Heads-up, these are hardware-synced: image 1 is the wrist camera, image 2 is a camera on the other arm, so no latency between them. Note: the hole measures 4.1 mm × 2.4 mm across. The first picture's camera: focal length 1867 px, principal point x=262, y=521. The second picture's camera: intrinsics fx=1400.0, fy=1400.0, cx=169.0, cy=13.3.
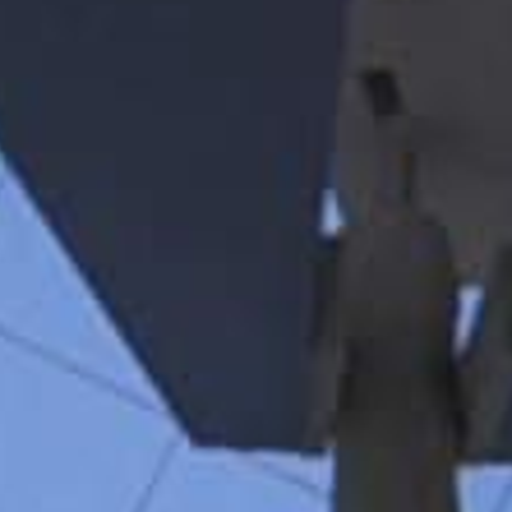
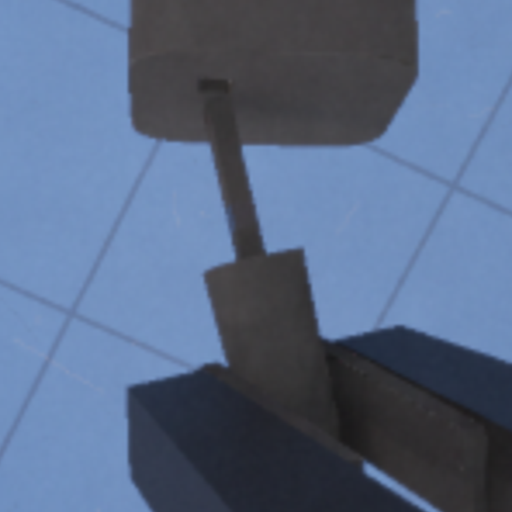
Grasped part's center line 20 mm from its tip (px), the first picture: x=396, y=339
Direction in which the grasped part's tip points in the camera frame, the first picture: [0.04, -0.78, 0.62]
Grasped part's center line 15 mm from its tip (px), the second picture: x=257, y=283
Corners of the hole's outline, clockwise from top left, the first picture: x=358, y=73, x=389, y=69, x=407, y=116, x=376, y=120
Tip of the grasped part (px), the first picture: x=396, y=135
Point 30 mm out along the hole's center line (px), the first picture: x=252, y=404
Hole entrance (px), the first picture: x=382, y=95
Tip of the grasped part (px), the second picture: x=215, y=103
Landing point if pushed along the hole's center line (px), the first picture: x=398, y=131

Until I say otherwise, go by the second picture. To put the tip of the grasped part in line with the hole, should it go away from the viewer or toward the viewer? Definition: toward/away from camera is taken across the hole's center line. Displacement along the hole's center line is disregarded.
Toward

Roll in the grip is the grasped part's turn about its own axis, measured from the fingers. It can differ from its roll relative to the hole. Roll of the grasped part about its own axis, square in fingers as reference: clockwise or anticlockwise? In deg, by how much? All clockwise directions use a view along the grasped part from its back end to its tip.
19° anticlockwise
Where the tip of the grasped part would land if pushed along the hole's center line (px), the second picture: x=215, y=98
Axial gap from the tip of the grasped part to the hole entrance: 0.4 mm

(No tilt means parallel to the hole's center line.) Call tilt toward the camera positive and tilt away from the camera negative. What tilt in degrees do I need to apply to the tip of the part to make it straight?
-5°

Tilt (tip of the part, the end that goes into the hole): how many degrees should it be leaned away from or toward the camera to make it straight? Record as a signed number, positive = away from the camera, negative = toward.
5°
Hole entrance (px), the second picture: x=215, y=86
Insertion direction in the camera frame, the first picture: [0.30, -0.76, 0.58]
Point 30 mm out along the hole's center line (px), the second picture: x=207, y=480

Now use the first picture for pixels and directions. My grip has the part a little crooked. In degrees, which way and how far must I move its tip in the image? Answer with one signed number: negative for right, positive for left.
-14°

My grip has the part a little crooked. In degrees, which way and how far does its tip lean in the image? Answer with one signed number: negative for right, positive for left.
14°

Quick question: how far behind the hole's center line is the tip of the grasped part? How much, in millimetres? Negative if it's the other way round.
2.5

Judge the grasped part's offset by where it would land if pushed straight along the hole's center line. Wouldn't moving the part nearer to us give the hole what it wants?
Yes
